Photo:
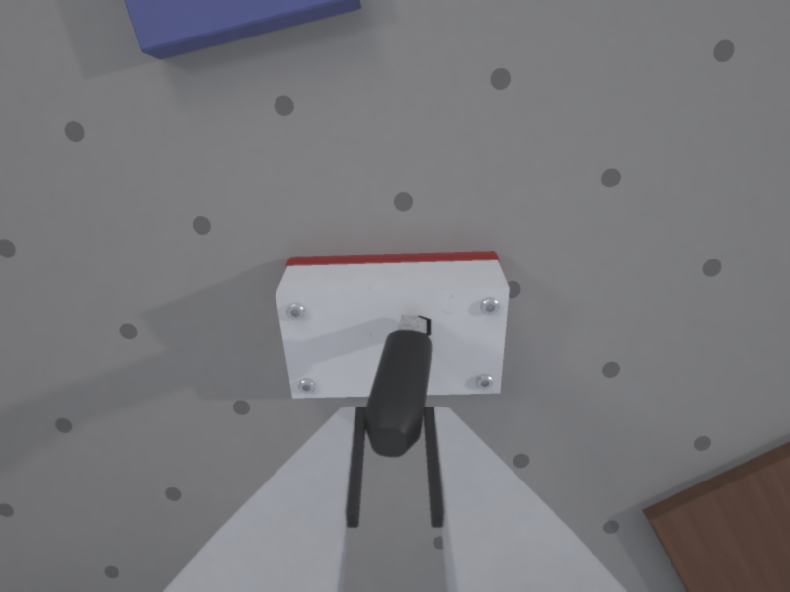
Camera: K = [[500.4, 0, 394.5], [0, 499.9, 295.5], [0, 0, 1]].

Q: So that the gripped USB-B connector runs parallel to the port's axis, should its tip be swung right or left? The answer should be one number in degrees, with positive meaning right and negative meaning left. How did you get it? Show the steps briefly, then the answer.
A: Tip at [413, 326]
30 mm back along its center line: [399, 391]
If it were straight, that would be at [417, 392]
The difference has a component of 18.0 px left
At about 4.09 px/mm, that's 18.0 / 4.09 = 4.4 mm
Its rear end leans asin(4.4 / 30) = 8° that way, so its tip points right
Answer: -8

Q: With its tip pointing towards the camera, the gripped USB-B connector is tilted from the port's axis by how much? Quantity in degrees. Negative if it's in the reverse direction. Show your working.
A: Tip at [413, 326]
30 mm back along its center line: [399, 391]
If it were straight, that would be at [417, 392]
The difference has a component of 1.2 px towards the camera
At about 3.21 px/mm, that's 1.2 / 3.21 = 0.4 mm
Its rear end leans asin(0.4 / 30) = 1° that way, so its tip points away from the camera
Answer: -1

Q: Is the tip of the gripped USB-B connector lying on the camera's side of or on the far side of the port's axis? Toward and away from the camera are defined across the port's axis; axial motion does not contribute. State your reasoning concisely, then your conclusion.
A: Tip at [413, 326], port at [418, 327]
Gap along the axis ≈ 2.8 mm
Pushed straight in, it lands at [413, 321]
Its miss has a component of 5.9 px towards the camera
Scale that way ≈ 2.8 px/mm
Offset = 5.9 / 2.8 = 2.1 mm
Answer: Camera's side

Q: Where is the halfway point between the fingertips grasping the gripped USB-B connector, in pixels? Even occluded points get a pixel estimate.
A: [395, 412]

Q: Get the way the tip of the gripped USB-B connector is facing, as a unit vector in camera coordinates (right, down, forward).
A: [0.15, -0.47, 0.87]

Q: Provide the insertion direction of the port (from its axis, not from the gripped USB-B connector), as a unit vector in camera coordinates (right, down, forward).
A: [0.00, -0.48, 0.88]

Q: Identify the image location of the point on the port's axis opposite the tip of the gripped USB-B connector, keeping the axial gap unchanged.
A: [418, 332]
